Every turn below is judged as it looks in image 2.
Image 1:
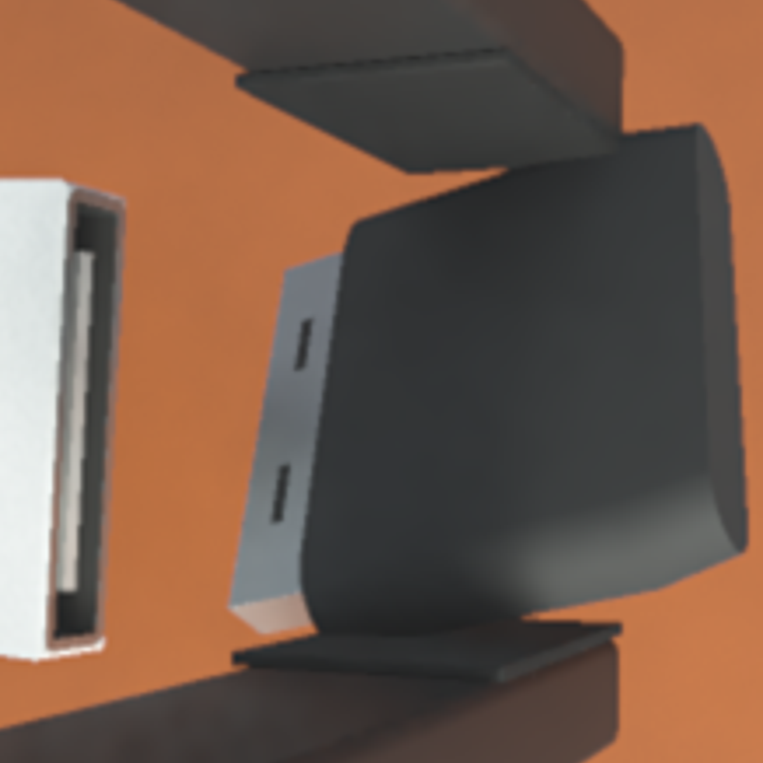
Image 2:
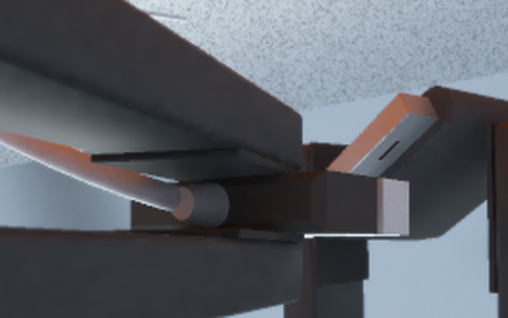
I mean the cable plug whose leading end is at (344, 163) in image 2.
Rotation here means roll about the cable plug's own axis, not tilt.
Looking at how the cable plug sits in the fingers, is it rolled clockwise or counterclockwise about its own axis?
counterclockwise
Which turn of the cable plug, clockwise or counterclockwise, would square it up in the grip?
clockwise
